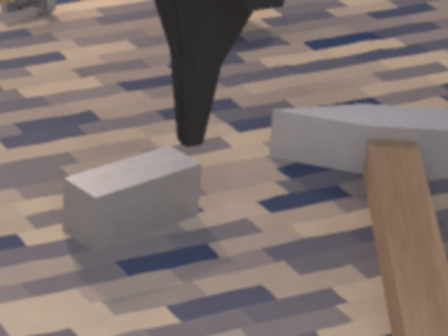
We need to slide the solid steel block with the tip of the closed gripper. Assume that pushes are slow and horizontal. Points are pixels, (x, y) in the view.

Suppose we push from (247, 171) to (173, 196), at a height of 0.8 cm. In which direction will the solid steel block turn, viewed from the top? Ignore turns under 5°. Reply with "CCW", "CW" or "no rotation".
no rotation

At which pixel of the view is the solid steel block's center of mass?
(132, 197)

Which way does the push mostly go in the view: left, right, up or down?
left
